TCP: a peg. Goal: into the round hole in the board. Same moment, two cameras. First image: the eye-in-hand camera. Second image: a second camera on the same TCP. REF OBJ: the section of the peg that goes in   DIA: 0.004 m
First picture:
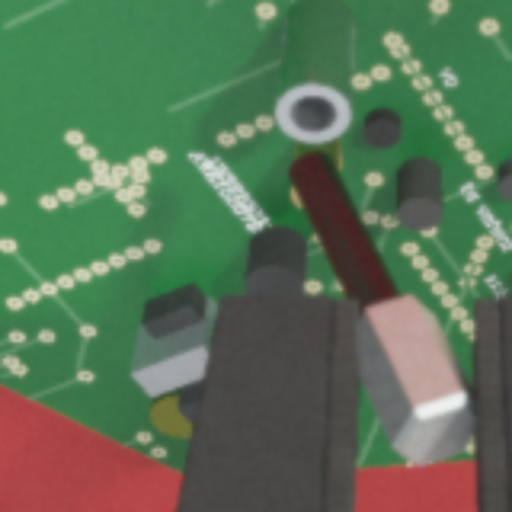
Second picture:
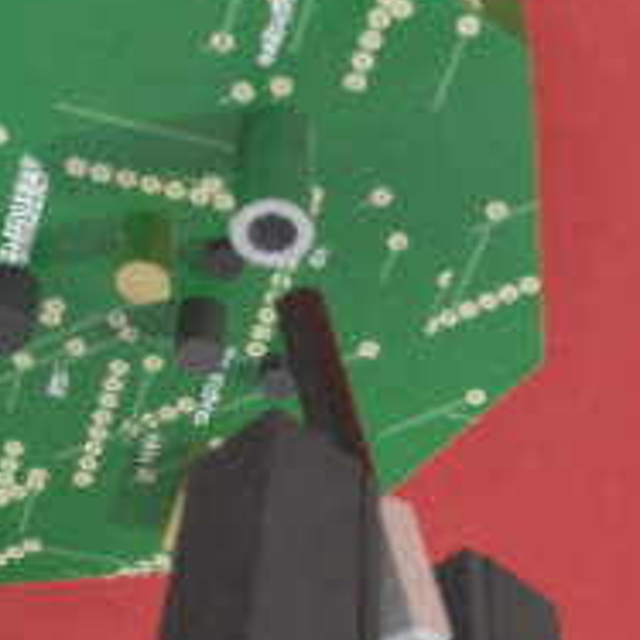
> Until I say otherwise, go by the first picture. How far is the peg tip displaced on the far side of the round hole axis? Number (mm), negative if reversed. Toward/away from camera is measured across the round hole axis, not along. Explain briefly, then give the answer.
The first picture: tip at (310, 169), round hole at (313, 114)
The second picture: tip at (298, 301), round hole at (272, 233)
Let g be the gap along the axis, d the offset away from the first picture's camera, and s the offset to the right in the first picture
s ≈ 0.1 mm
In the first picture it looks 4.7 mm out along the axis: 0.65 g + 0.76 d = 4.7
In the second picture it looks 2.2 mm across the axis (right is positive): -0.74 d + 0.67 s = 2.2
Solving: g = 10.6 mm, d = -2.9 mm
Final answer: -2.9

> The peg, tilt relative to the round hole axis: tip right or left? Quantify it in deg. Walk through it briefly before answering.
Tip at (310, 169)
20 mm back along its center line: (394, 339)
If it were straight, that would be at (297, 348)
The difference has a component of 96.6 px right
At about 13.18 px/mm, that's 96.6 / 13.18 = 7.3 mm
Its back end leans asin(7.3 / 20) = 21° that way, so its tip points left
Final answer: 21° left
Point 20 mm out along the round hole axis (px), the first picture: (301, 273)
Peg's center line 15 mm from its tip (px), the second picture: (347, 471)
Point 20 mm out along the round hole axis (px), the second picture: (266, 403)
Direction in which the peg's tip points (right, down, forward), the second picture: [-0.26, -0.76, 0.60]
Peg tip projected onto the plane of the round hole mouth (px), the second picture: (299, 216)
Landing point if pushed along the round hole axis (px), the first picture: (316, 89)

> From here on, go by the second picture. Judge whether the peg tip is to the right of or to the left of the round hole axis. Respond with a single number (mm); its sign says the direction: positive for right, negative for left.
2.2

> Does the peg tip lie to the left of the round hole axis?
No
